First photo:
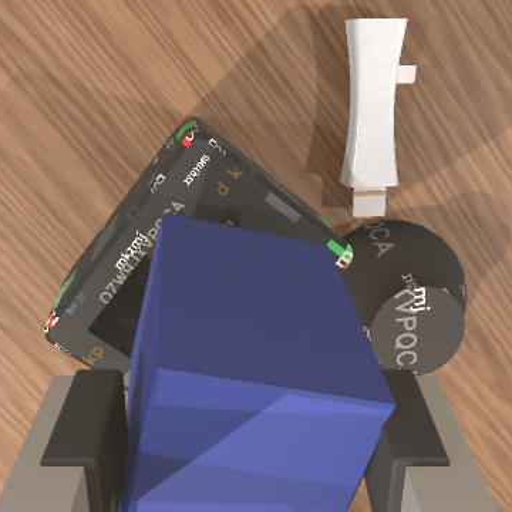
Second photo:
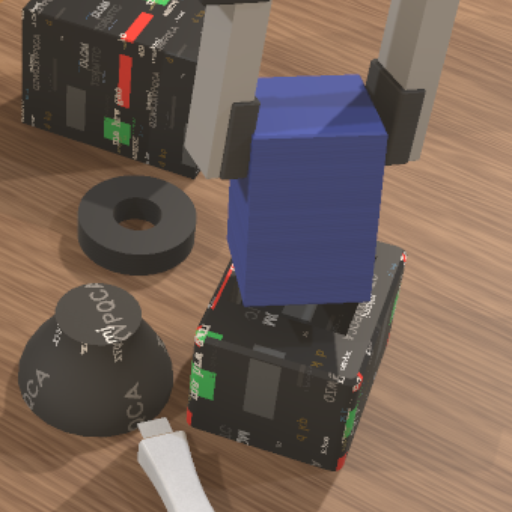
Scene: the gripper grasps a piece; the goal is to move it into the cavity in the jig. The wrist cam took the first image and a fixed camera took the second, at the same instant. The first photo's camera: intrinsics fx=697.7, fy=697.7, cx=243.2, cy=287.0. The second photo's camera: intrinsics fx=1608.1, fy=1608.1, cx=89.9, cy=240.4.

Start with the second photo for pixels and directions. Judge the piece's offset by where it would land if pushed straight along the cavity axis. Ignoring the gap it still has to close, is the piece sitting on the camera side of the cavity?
Yes

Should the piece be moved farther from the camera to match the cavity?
Yes

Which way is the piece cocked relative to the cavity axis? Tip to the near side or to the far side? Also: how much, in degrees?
near side, 11°

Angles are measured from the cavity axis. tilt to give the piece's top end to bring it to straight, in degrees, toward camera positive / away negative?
+11°

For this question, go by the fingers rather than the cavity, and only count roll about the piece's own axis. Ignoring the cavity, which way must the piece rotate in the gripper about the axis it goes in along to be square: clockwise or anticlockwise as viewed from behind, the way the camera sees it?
anticlockwise

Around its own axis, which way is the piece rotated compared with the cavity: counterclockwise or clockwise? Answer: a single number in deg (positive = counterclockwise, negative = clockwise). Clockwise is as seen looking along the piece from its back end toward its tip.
25

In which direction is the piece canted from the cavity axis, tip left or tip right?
right

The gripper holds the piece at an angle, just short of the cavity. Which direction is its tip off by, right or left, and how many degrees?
Right, 4 degrees

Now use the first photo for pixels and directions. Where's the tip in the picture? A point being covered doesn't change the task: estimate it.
(226, 300)

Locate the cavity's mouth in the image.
(194, 314)

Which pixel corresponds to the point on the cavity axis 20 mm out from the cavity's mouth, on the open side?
(198, 343)

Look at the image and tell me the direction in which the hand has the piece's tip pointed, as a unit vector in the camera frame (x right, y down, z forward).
[-0.09, -0.50, 0.86]

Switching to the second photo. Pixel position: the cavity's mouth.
(302, 277)

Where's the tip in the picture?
(296, 271)

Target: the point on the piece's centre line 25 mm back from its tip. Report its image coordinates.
(301, 207)

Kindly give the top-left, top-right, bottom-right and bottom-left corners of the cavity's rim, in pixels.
(262, 224), (377, 256), (346, 335), (226, 300)

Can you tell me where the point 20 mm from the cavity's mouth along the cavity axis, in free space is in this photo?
(309, 235)

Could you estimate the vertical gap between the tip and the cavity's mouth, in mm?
13.2 mm

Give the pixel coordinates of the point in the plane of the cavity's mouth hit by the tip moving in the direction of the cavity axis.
(291, 299)

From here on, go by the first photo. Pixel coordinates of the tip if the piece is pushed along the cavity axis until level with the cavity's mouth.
(222, 283)

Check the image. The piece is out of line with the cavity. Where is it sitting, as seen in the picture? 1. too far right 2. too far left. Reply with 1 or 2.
1

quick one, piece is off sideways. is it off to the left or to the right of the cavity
to the right
